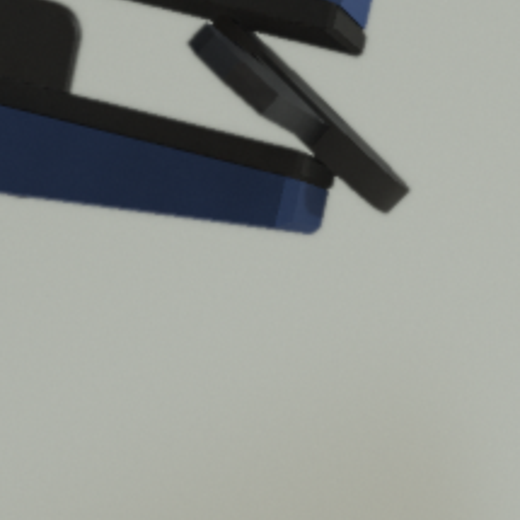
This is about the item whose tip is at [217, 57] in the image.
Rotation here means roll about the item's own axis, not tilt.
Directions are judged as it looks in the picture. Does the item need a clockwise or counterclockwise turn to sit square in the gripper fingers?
counterclockwise

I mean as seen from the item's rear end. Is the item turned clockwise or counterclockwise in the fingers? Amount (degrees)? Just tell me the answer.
counterclockwise, 31 deg
